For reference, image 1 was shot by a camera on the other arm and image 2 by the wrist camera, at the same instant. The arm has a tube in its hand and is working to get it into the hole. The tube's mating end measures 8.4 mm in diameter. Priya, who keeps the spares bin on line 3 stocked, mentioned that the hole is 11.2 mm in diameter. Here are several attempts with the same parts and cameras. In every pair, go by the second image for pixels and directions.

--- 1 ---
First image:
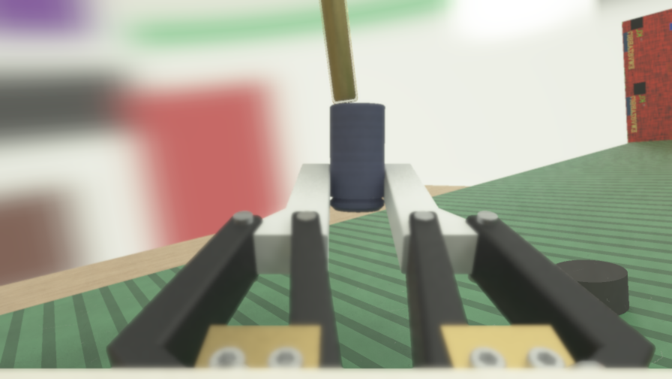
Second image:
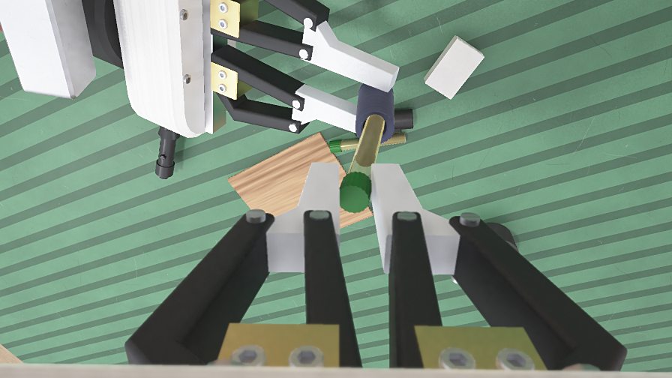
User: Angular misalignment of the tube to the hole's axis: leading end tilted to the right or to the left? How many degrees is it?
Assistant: 5.9° right
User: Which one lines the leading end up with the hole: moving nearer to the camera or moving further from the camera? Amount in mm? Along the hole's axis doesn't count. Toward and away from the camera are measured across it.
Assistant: 3.9 mm further
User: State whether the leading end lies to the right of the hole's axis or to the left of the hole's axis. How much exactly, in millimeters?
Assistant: 0.3 mm right
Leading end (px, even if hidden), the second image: (375,122)
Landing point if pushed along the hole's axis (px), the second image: (375,121)

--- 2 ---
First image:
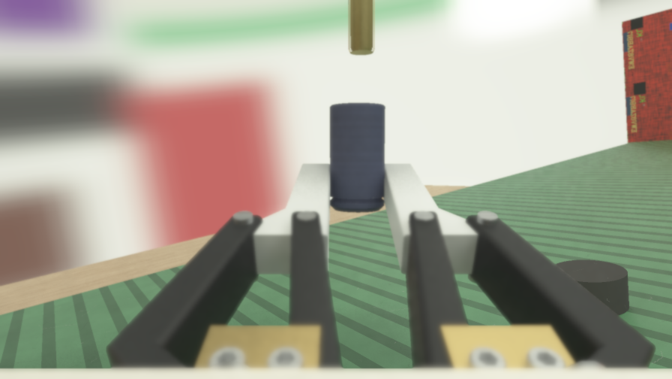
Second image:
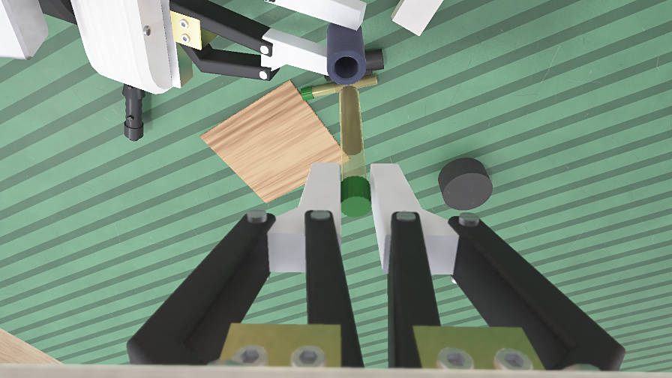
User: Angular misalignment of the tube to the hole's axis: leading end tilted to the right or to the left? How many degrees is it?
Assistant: 0.0°
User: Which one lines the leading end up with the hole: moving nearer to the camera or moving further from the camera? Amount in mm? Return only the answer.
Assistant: 1.5 mm nearer
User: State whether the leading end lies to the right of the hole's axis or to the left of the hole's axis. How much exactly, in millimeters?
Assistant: 0.6 mm right
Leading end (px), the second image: (349,92)
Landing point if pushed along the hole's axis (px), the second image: (347,71)
